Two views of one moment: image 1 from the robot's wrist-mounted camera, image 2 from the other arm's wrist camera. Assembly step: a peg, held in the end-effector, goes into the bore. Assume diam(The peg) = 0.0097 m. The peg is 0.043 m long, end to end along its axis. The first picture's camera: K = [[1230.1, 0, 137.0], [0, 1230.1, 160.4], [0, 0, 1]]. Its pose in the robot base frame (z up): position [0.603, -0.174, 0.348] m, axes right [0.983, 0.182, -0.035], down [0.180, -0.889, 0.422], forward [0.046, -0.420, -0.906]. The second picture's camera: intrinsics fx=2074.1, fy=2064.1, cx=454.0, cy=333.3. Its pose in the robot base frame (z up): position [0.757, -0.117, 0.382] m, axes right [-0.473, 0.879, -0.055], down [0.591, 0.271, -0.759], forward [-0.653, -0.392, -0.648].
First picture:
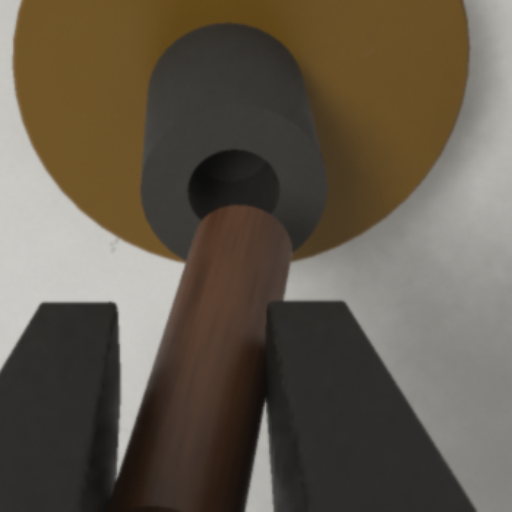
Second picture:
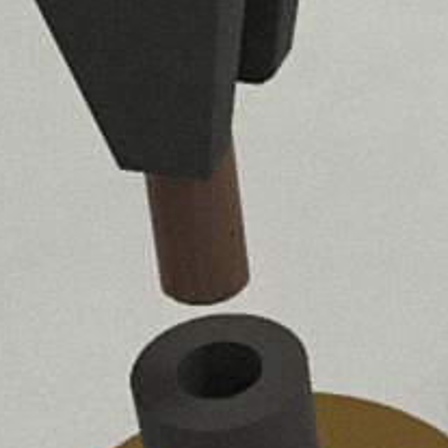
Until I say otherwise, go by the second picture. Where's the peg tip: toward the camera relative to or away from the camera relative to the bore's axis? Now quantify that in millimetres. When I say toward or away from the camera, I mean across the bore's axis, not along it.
toward, 1 mm
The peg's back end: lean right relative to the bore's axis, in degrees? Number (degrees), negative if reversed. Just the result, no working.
2
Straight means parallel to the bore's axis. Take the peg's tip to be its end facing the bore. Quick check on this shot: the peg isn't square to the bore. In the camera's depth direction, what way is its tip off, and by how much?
Toward the camera, 10°
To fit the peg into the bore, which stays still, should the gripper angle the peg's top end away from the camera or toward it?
Angle the top end 10 degrees toward the camera.
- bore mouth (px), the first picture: (233, 191)
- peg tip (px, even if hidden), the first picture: (243, 243)
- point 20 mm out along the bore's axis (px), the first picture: (241, 286)
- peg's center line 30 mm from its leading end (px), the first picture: (192, 446)
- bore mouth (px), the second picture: (219, 370)
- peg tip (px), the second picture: (206, 288)
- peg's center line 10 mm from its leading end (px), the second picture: (195, 206)
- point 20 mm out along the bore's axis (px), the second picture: (195, 229)
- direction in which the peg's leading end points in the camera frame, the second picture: [0.06, 0.86, 0.50]
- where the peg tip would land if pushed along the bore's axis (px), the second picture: (221, 373)
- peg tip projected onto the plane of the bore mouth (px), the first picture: (238, 187)
